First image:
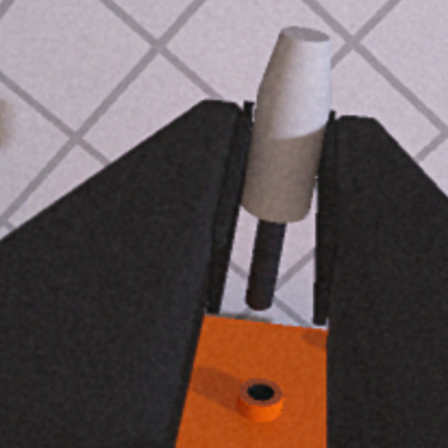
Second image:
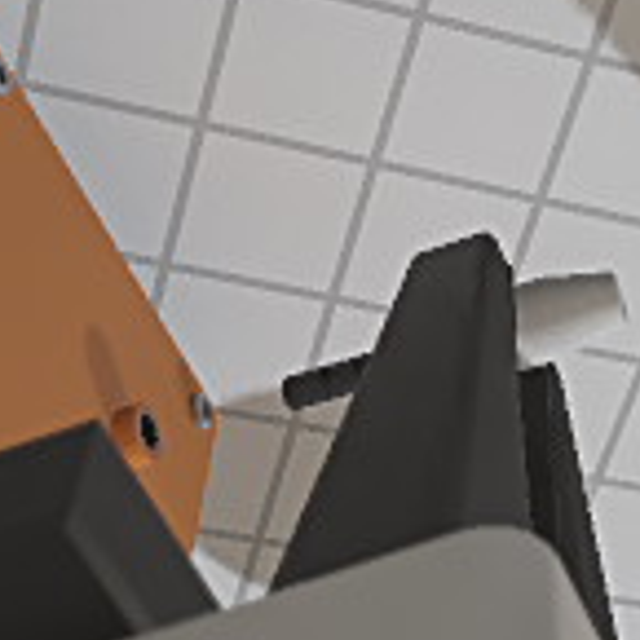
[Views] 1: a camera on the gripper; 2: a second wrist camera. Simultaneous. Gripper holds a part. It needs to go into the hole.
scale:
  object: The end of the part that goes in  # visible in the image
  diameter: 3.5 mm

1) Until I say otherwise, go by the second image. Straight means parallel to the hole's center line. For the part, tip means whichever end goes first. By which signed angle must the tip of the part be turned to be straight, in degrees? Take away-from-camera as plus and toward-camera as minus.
+2°
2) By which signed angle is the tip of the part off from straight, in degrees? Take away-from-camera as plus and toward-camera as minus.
-2°
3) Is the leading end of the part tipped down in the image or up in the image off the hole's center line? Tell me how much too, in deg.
up, 2°
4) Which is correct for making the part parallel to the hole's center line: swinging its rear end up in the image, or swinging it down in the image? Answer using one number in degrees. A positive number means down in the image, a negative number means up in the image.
-2
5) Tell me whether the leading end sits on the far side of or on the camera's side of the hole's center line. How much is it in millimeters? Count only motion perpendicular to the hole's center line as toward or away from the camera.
camera's side, 4.0 mm
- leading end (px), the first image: (257, 305)
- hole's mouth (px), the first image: (260, 392)
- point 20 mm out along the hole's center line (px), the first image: (275, 266)
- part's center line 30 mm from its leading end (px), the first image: (297, 77)
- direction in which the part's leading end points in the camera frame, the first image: [-0.16, 0.88, 0.44]
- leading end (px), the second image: (285, 395)
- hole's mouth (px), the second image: (148, 431)
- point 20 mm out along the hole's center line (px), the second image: (329, 370)
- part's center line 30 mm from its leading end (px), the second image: (573, 311)
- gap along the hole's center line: 16.2 mm
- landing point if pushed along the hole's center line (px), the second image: (135, 445)
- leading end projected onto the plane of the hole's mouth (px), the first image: (246, 408)
